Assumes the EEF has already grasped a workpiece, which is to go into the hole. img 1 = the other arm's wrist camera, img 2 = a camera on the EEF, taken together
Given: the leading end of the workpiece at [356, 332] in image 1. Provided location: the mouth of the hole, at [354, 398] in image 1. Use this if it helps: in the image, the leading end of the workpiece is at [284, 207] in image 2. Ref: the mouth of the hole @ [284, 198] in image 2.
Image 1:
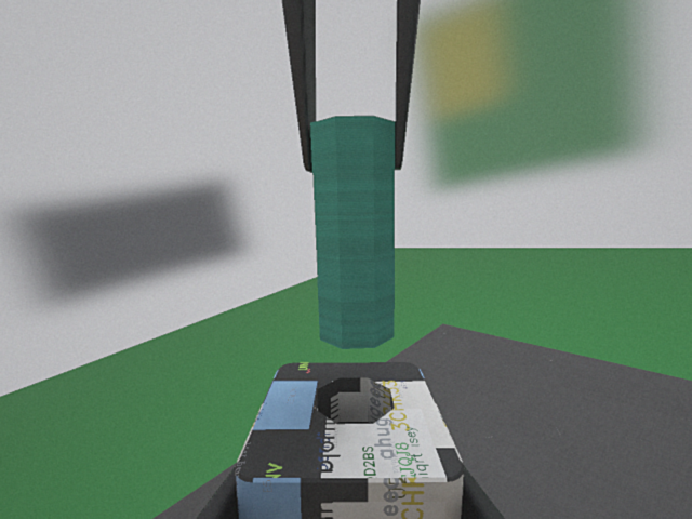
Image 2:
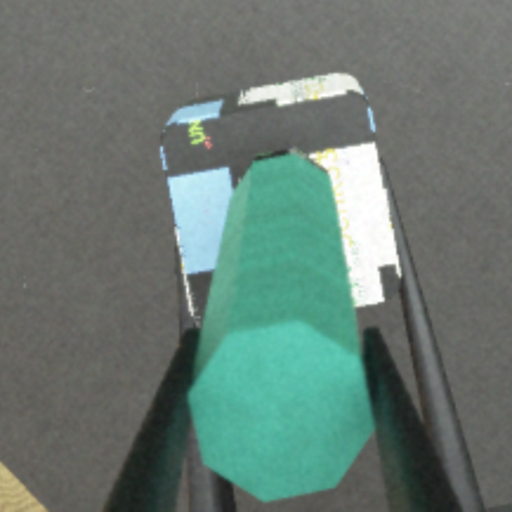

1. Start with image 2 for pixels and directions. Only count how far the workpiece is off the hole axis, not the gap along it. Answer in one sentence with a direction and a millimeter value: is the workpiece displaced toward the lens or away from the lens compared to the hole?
It is displaced 5.7 mm toward the lens.
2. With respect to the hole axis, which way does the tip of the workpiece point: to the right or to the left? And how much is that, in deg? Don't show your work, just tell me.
0.7° right
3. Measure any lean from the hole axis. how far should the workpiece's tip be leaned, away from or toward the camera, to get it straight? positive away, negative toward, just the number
+1.8°
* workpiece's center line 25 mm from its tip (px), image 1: [354, 258]
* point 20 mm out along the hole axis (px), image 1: [353, 340]
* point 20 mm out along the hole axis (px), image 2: [285, 231]
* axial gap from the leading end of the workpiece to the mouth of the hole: 0.0204 m
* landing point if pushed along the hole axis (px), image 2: [284, 176]
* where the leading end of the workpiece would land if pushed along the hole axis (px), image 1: [356, 388]
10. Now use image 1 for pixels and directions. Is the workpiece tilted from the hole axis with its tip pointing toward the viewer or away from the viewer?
away
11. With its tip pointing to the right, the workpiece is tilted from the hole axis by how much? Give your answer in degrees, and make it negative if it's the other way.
1.0
